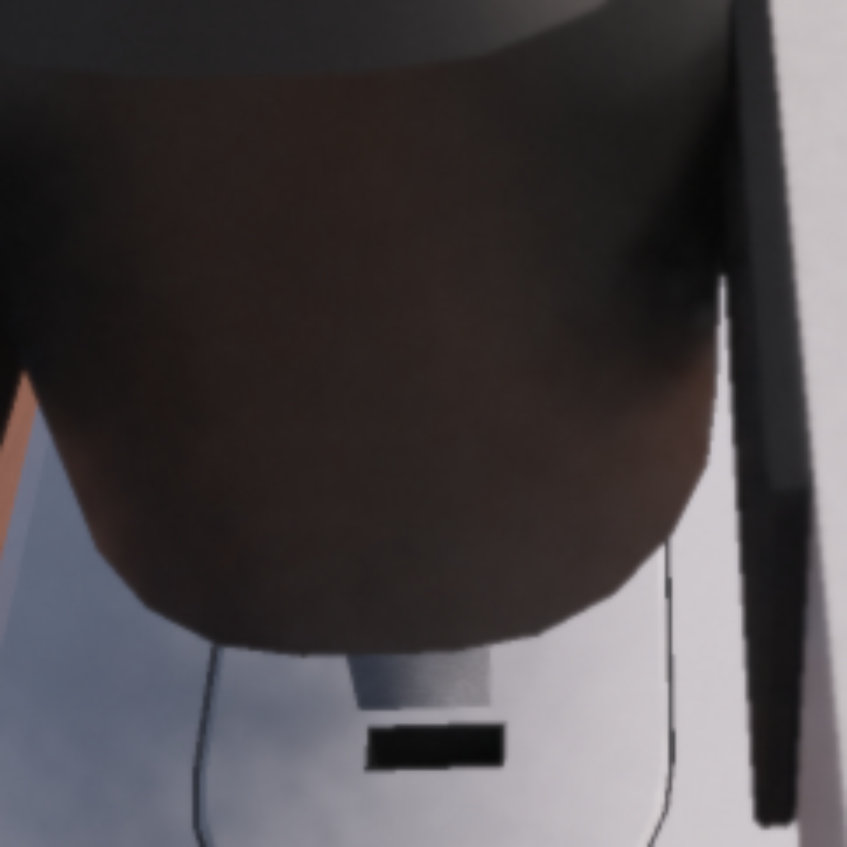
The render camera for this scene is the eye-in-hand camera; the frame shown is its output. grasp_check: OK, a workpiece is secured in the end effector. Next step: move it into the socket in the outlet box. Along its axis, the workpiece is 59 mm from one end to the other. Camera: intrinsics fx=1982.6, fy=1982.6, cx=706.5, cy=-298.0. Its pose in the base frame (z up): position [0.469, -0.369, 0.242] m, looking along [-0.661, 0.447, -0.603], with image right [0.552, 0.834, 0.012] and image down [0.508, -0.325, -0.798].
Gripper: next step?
It's lined up and straight, so slide it straight in.

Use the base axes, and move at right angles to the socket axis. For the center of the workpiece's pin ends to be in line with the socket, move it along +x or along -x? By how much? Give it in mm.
0.0 mm

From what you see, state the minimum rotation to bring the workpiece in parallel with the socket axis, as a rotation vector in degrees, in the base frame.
[0, 0, 0]

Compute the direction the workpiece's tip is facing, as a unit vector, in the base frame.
[-0.06, 0.04, -1.00]

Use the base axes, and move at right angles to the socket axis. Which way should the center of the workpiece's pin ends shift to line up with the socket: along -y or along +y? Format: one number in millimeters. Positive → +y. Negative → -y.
0.0

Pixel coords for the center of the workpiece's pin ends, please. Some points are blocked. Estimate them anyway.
(435, 566)

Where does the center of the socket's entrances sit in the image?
(443, 619)

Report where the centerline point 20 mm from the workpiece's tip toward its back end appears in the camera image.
(401, 356)

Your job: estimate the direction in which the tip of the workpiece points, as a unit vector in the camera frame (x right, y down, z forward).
[-0.01, 0.75, 0.66]

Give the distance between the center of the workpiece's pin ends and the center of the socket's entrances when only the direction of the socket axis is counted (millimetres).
6.0

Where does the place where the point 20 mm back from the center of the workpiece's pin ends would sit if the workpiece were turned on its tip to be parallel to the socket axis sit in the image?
(401, 356)

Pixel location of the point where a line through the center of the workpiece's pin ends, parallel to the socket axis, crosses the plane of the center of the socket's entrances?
(444, 619)

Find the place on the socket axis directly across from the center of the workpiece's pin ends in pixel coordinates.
(435, 566)

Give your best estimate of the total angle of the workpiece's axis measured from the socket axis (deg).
0
